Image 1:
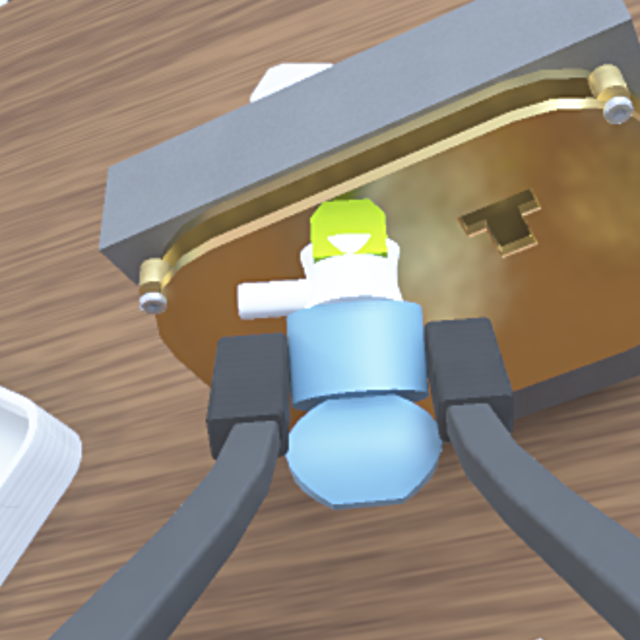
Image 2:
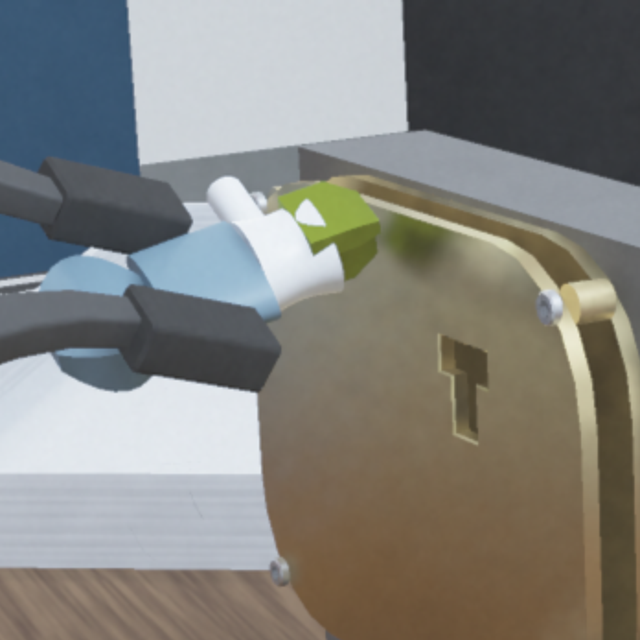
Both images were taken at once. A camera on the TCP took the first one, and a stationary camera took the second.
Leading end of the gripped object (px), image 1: (347,212)
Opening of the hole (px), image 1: (507,227)
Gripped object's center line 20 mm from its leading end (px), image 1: (355,332)
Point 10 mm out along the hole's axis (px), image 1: (519,273)
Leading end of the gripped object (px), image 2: (370,226)
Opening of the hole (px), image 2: (463,391)
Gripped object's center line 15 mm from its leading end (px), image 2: (264,264)
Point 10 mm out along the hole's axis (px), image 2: (393,403)
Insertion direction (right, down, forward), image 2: [0.85, -0.18, 0.50]
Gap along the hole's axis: 1.7 mm
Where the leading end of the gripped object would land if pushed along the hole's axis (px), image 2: (382,225)
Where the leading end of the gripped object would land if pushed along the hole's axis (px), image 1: (346,204)
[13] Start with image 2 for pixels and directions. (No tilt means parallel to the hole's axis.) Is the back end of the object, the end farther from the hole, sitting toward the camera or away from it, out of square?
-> Away from it
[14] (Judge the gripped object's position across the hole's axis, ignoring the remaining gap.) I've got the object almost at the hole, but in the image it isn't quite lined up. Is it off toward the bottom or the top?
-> top
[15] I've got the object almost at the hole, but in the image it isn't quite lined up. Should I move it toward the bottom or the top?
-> bottom
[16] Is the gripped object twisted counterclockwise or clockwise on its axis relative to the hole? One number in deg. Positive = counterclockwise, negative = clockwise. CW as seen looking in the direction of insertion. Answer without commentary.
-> -24
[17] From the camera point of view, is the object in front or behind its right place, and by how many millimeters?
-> Behind, 14.9 mm
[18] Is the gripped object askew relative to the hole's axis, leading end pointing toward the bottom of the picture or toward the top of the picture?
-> Up
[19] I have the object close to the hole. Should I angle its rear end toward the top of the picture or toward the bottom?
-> Top
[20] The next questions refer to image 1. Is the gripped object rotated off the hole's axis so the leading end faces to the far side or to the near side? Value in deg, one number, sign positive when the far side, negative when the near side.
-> -15
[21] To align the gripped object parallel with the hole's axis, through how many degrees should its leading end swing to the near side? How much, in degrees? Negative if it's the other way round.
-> -15
